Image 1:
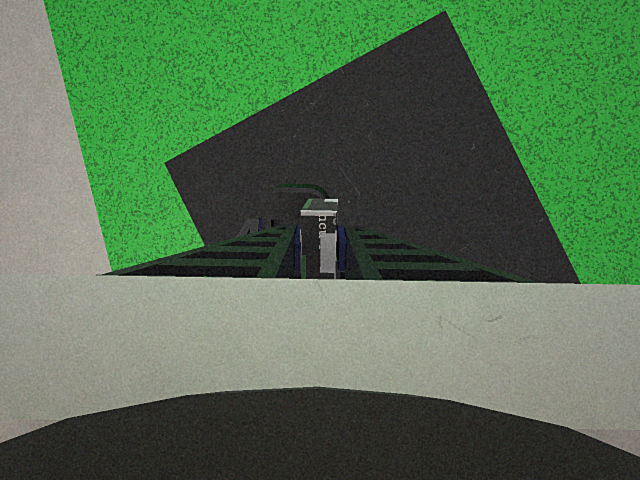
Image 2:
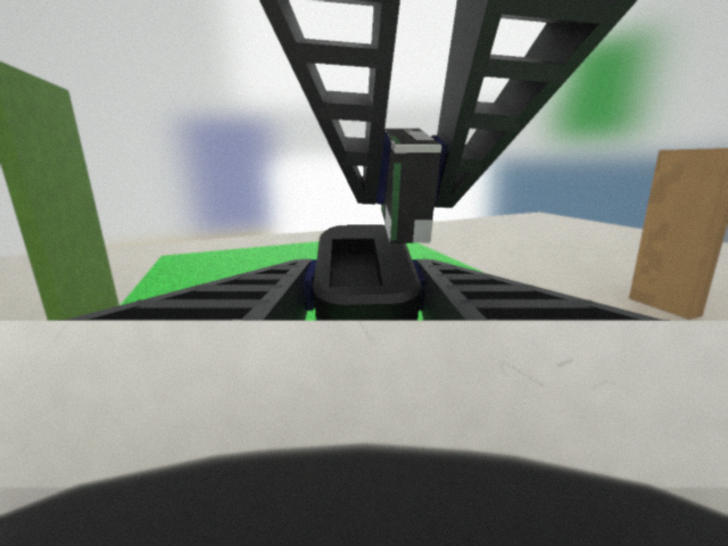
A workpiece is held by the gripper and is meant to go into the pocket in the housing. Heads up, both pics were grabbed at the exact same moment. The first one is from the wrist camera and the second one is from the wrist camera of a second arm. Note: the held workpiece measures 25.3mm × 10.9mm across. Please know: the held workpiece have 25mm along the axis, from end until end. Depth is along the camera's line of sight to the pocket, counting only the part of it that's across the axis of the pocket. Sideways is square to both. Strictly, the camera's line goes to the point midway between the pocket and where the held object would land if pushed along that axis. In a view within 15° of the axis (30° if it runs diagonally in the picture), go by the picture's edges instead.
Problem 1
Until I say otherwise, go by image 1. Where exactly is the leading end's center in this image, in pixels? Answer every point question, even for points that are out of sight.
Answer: (322, 231)

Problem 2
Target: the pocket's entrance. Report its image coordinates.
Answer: (287, 252)

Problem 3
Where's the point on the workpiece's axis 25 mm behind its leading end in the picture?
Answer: (318, 251)

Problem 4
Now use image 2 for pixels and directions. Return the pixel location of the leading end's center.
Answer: (402, 225)

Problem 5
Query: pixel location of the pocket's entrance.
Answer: (354, 259)

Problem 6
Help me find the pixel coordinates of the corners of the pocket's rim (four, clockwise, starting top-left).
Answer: (331, 238), (374, 238), (383, 285), (329, 287)

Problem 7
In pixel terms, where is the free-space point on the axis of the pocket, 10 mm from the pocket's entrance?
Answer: (354, 225)

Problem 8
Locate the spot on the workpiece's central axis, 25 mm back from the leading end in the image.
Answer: (408, 136)

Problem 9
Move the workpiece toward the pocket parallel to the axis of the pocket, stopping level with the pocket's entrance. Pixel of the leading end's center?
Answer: (401, 241)

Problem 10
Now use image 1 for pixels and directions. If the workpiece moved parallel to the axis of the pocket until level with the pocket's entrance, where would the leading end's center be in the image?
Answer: (323, 227)

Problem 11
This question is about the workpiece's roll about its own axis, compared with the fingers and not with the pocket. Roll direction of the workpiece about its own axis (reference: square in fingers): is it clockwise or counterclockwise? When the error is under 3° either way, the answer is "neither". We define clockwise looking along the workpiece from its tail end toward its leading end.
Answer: neither

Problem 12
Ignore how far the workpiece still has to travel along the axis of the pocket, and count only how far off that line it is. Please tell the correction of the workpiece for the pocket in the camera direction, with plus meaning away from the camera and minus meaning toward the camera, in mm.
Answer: +15.4 mm

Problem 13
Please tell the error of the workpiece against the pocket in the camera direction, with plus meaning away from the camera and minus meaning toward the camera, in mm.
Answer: -15.4 mm

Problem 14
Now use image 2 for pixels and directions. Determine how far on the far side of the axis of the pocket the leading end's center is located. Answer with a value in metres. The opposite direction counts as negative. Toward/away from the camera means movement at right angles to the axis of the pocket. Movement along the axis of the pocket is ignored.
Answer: 0.0125

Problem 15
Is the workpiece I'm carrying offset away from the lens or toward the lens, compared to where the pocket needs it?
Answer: It's offset away from the lens.
